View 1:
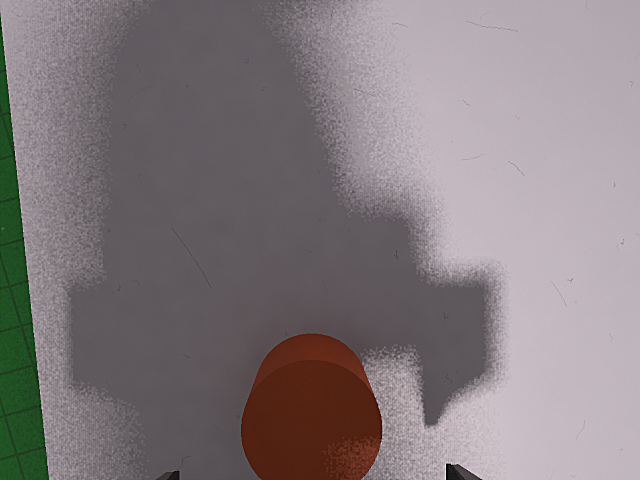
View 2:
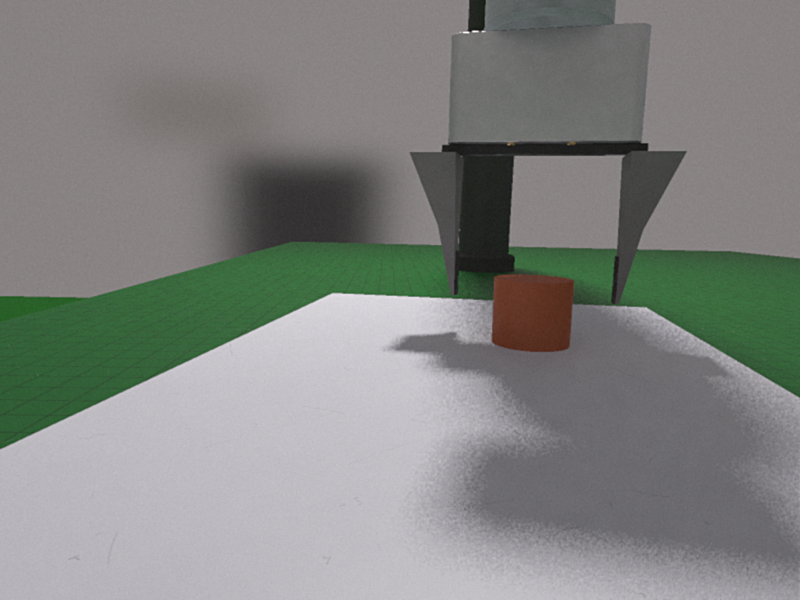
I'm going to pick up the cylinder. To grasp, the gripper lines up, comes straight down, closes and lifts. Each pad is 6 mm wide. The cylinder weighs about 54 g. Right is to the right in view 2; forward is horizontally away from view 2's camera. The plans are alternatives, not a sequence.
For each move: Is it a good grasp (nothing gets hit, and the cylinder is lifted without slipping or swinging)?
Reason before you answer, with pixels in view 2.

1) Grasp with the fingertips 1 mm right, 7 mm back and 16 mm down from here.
Open fingertips: (458, 321) and (614, 331)
Their height above the table: 7 mm
Way in: clear.
The fingers overlap it by 31 mm from their tips.
Width at the pads: 37 mm
Once gripped, the pads press on it about 25° from head-on.
Weight: about 54 g
Center of mass: (531, 311), 16 mm horizontally from the middle of where it's gripped
The pads can hold that.
Answer: Yes.

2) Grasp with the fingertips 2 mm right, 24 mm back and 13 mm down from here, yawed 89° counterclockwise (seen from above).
Open fingertips: (544, 343) and (545, 313)
Their height above the table: 11 mm
Way in: clear.
The fingers overlap it by 27 mm from their tips.
Width at the pads: 43 mm
Once gripped, the pads press on it about 15° from head-on.
Weight: about 54 g
Center of mass: (531, 311), 8 mm horizontally from the middle of where it's gripped
The pads can hold that.
Answer: Yes.

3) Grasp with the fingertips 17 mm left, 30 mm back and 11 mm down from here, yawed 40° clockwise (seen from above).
Open fingertips: (459, 311) and (583, 339)
Their height above the table: 13 mm
Way in: clear.
The fingers overlap it by 25 mm from their tips.
Width at the pads: 39 mm
Once gripped, the pads press on it about 20° from head-on.
Weight: about 54 g
Center of mass: (531, 311), 14 mm horizontally from the middle of where it's gripped
The pads can hold that.
Answer: Yes.

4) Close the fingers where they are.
Open fingertips: (457, 294) and (611, 303)
Their height above the table: 23 mm
Way in: clear.
The fingers overlap it by 15 mm from their tips.
They meet a corner or a slope.
That's too steep for friction to hold.
Answer: No.

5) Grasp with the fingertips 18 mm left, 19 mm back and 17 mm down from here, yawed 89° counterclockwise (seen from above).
Open fingertips: (500, 349) and (511, 318)
Their height above the table: 6 mm
Way in: clear.
The fingers overlap it by 32 mm from their tips.
Width at the pads: 39 mm
Once gripped, the pads press on it about 15° from head-on.
Weight: about 54 g
Center of mass: (531, 311), 14 mm horizontally from the middle of where it's gripped
The pads can hold that.
Answer: Yes.

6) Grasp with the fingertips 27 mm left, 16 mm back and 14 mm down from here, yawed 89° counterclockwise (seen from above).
Open fingertips: (483, 340) and (498, 312)
Their height above the table: 9 mm
Way in: clear.
The fingers overlap it by 29 mm from their tips.
They meet a corner or a slope.
That's too steep for friction to hold.
Answer: No.

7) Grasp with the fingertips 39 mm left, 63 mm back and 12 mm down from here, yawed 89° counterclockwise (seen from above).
Open fingertips: (471, 361) and (492, 323)
Their height above the table: 11 mm
Way in: a finger hits the cylinder at (499, 277).
Answer: No.

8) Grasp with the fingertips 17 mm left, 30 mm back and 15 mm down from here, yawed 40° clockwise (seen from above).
Open fingertips: (459, 319) and (582, 348)
Their height above the table: 8 mm
Way in: clear.
The fingers overlap it by 30 mm from their tips.
Width at the pads: 39 mm
Once gripped, the pads press on it about 15° from head-on.
Weight: about 54 g
Center of mass: (531, 311), 14 mm horizontally from the middle of where it's gripped
The pads can hold that.
Answer: Yes.
